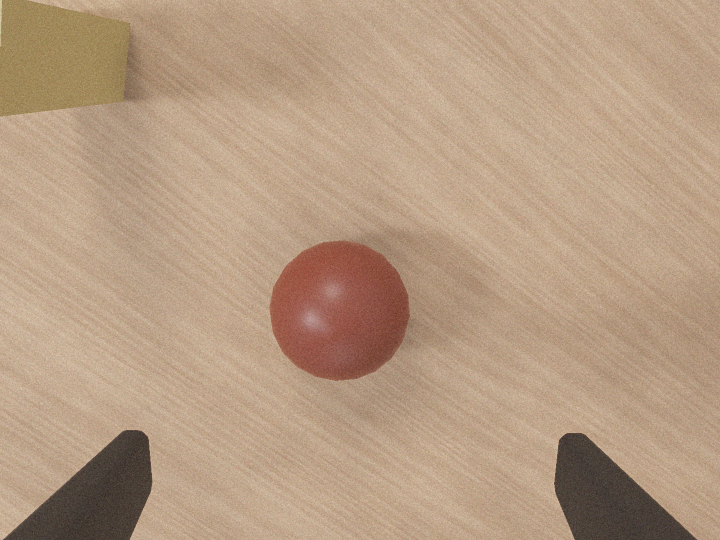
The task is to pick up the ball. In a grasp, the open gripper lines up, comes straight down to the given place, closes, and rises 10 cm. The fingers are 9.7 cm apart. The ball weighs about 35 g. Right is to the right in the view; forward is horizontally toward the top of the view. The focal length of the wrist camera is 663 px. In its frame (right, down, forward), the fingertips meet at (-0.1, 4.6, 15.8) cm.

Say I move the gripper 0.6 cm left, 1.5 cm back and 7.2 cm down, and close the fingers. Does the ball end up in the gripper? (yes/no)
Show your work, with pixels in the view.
Open fingertips: (199, 382) and (477, 384)
Their height above the table: 3.0 cm
Way in: clear.
The fingers overlap it by 1.2 cm from their tips.
They meet a corner or a slope.
That's too steep for friction to hold.
Answer: no
